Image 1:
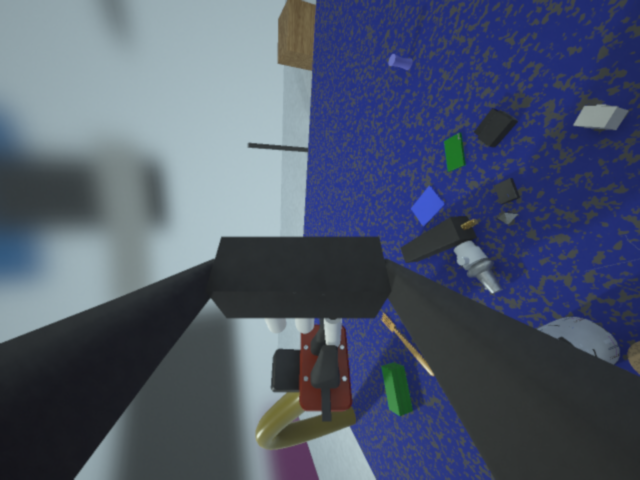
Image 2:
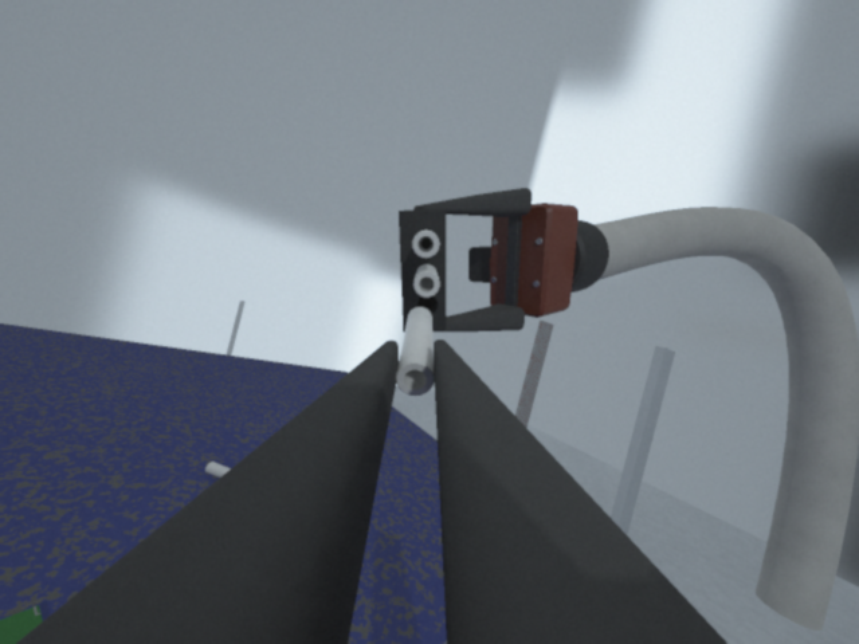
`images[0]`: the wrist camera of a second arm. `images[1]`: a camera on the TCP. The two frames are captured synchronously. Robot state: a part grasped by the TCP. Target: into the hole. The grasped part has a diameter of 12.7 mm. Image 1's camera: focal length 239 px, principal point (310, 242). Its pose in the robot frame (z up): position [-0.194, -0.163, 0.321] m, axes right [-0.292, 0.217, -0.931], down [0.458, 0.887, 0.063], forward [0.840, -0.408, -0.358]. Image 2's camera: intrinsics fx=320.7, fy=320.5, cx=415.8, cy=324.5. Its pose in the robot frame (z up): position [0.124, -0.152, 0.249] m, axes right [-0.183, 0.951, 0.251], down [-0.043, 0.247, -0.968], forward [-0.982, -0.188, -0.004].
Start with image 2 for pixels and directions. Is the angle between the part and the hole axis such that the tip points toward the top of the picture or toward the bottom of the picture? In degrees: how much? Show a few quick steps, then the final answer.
Tip at (419, 318)
50 mm back along its center line: (416, 359)
If it were straight, that would be at (417, 349)
The difference has a component of 9.8 px toward the bottom of the picture
At about 2.52 px/mm, that's 9.8 / 2.52 = 3.9 mm
Its rear end leans asin(3.9 / 50) = 4° that way, so its tip points toward the top of the picture
Final answer: up, 4°

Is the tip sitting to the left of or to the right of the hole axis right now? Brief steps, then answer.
Tip at (419, 318), hole at (427, 305)
Gap along the axis ≈ 36.4 mm
Pushed straight in, it lands at (421, 305)
Its miss has a component of 6.1 px to the left
Scale that way ≈ 1.58 px/mm
Offset = 6.1 / 1.58 = 3.9 mm
Final answer: left
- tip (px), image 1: (332, 314)
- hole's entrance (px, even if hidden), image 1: (338, 297)
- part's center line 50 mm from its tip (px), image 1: (332, 336)
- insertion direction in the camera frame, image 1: [0.00, -0.61, -0.80]
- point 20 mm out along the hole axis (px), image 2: (427, 312)
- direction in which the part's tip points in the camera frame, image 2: [0.04, -0.32, 0.95]
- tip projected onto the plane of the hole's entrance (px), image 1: (337, 290)
